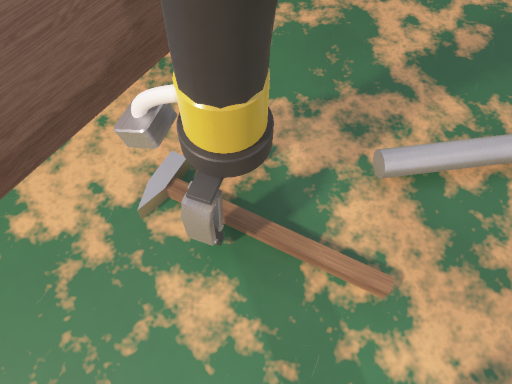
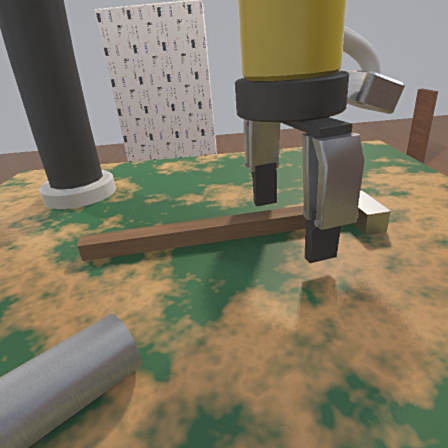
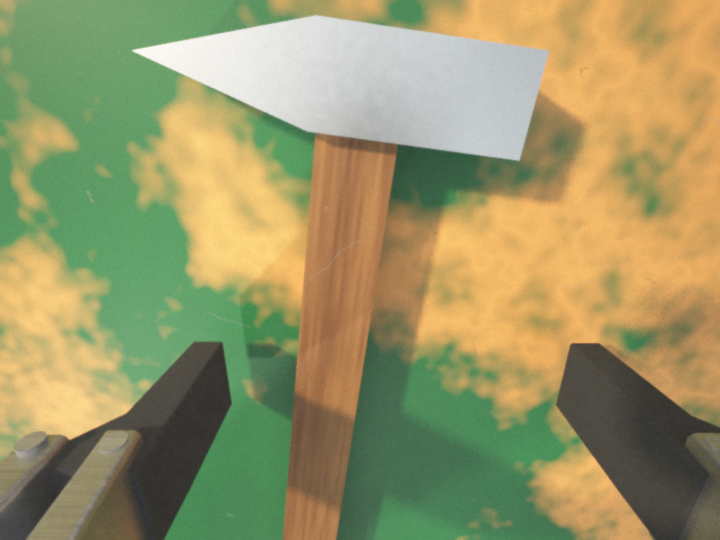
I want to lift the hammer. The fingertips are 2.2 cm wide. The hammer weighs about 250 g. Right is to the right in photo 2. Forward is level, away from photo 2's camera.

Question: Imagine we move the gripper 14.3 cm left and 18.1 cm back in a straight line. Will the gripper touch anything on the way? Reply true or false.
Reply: true
